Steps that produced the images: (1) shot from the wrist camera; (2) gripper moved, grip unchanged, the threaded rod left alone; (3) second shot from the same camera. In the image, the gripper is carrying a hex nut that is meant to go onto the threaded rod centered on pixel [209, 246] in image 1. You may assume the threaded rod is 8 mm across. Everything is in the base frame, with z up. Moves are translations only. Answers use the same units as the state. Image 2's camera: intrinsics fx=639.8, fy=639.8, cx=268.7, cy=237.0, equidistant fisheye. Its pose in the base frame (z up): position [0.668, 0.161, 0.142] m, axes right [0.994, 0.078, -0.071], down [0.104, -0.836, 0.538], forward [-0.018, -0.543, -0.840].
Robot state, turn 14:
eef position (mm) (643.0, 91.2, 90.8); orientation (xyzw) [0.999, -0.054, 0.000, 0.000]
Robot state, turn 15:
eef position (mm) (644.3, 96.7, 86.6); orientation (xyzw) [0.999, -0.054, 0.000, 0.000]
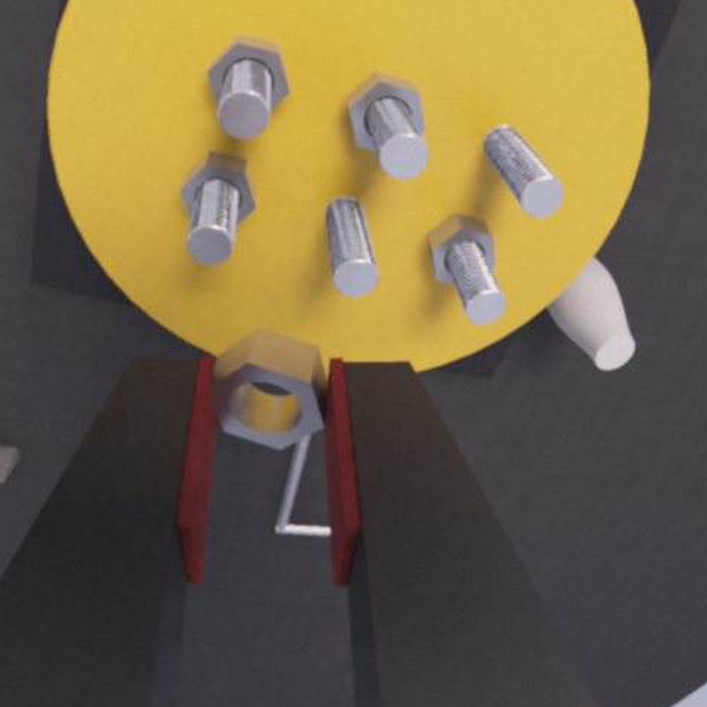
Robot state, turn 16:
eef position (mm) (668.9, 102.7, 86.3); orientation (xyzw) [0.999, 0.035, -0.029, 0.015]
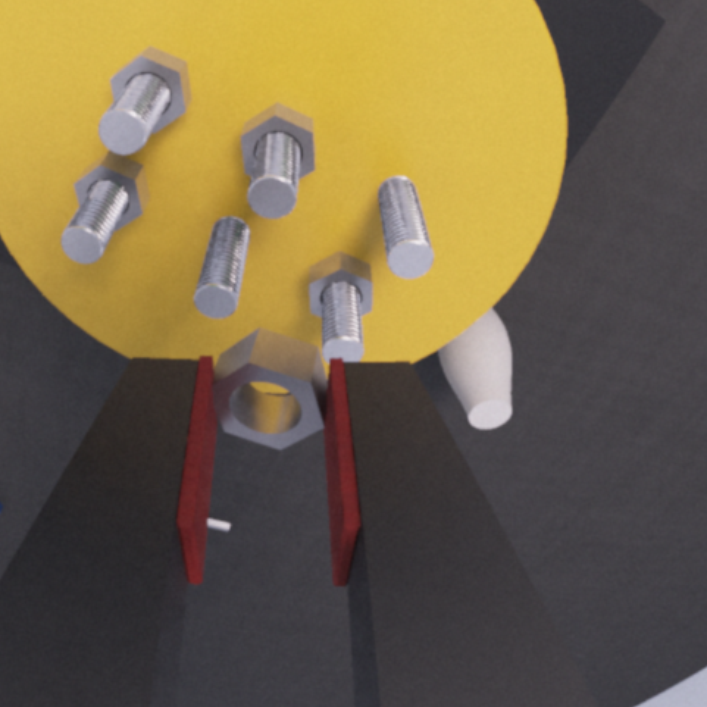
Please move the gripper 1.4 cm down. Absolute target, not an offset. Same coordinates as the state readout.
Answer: (668.9, 102.7, 72.3)
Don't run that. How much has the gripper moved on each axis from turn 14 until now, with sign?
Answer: (25.9, 11.5, -4.5)
